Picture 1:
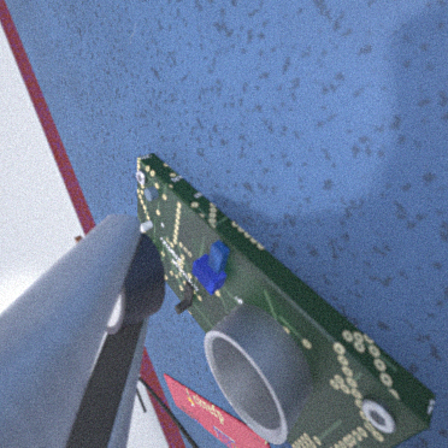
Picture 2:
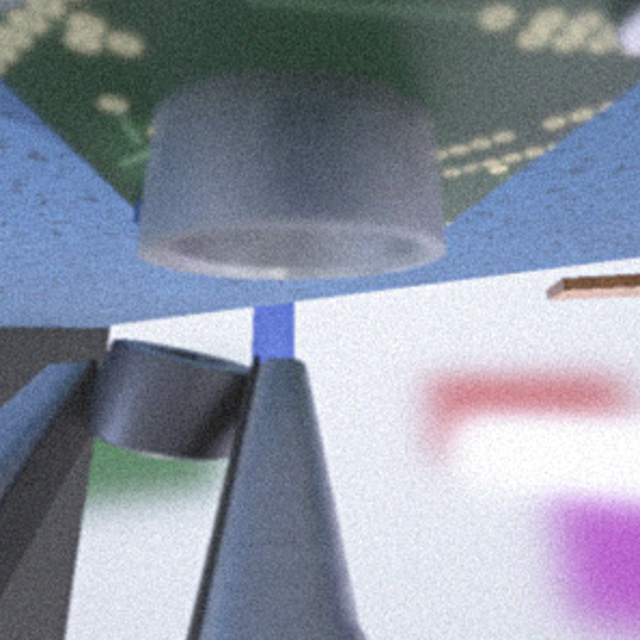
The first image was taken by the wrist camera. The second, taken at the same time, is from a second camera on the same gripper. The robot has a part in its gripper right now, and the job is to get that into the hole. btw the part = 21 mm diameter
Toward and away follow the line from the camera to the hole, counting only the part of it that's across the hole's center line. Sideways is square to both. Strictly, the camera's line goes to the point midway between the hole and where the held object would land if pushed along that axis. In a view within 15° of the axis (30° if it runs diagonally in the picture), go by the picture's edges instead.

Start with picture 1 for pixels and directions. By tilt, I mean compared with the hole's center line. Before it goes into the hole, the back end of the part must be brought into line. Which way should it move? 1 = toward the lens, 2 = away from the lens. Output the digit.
2
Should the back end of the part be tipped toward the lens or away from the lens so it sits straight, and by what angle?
Away from the lens, 13°
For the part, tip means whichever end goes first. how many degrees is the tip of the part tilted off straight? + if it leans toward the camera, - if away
-13°
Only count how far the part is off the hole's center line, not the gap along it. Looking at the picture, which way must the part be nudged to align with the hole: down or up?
Down
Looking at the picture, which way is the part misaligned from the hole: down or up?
Up
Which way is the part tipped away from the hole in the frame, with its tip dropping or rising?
dropping
